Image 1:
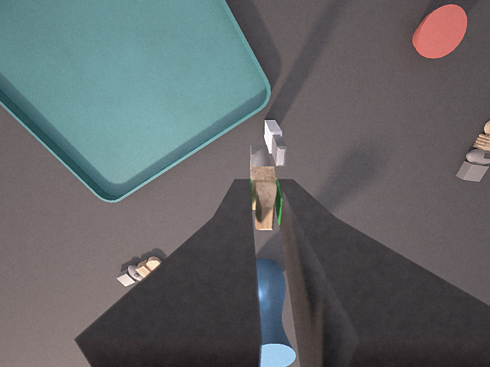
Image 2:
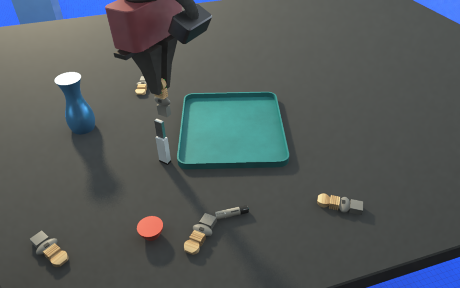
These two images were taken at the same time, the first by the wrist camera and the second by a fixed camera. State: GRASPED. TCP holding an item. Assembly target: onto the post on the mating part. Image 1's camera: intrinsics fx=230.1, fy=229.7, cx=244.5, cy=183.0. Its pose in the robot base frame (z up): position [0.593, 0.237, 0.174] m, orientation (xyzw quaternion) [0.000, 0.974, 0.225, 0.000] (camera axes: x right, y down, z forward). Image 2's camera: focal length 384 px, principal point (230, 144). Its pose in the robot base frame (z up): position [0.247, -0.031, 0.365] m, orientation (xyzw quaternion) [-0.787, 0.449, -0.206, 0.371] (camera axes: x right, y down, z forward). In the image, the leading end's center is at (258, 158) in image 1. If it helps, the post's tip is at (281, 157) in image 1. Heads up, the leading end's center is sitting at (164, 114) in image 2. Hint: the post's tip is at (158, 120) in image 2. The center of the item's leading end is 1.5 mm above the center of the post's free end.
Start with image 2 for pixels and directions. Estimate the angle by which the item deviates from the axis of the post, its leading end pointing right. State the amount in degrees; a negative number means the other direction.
2
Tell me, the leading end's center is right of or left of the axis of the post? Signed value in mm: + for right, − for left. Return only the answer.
9
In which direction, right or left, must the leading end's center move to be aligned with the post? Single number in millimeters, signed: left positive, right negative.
9
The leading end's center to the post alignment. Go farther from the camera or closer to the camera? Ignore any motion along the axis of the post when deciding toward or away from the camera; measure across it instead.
Closer
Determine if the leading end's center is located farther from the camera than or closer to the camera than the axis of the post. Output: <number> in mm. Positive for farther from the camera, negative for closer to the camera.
10
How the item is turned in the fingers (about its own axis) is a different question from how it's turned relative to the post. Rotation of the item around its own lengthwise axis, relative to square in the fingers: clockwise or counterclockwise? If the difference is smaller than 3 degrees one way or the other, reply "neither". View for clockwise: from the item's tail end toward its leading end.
neither
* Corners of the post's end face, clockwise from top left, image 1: (279, 149), (284, 149), (283, 164), (278, 164)
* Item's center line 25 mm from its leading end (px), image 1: (261, 177)
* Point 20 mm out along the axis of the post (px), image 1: (287, 170)
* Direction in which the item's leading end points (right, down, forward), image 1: [0.00, -0.47, 0.88]
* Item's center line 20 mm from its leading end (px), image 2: (162, 102)
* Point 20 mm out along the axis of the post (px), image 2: (156, 108)
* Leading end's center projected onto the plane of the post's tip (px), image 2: (164, 115)
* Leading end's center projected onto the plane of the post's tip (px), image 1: (258, 157)
